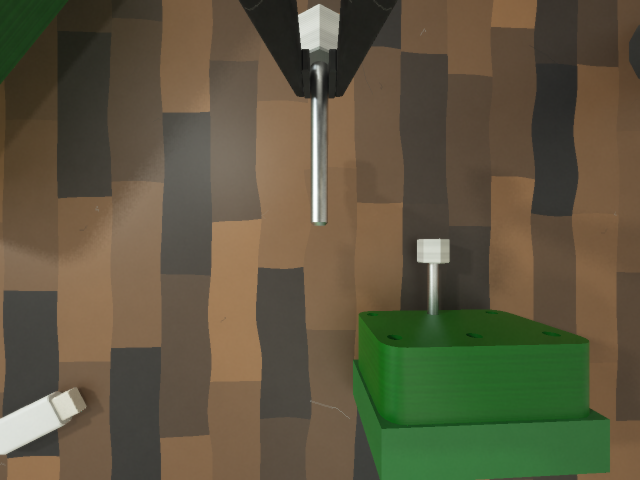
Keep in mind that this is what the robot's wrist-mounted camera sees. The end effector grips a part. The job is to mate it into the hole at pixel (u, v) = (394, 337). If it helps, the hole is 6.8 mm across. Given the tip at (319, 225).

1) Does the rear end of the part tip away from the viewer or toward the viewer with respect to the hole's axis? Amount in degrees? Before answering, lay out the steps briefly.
If it were straight, the part would be seen about 94° from end-on
It's seen about 94° from end-on
Its rear end leans 94 - 94 = 0°
Answer: 0°

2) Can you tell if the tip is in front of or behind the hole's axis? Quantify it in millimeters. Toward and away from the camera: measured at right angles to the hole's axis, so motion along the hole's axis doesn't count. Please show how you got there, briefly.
Tip at (319, 225), hole at (394, 337)
Gap along the axis ≈ 48.4 mm
Pushed straight in, it lands at (319, 363)
Its miss has a component of 30.5 px toward the viewer
Scale that way ≈ 0.96 px/mm
Offset = 30.5 / 0.96 = 31.8 mm
Answer: 31.8 mm in front

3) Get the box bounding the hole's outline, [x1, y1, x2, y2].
[387, 334, 402, 339]

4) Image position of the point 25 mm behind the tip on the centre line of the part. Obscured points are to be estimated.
(319, 154)

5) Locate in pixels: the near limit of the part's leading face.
(318, 225)

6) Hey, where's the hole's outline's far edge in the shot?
(393, 334)

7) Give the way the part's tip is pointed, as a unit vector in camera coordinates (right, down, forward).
[0.00, 1.00, 0.00]

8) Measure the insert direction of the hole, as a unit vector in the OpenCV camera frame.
[0.00, 1.00, 0.00]

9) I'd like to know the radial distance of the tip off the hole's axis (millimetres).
43.5
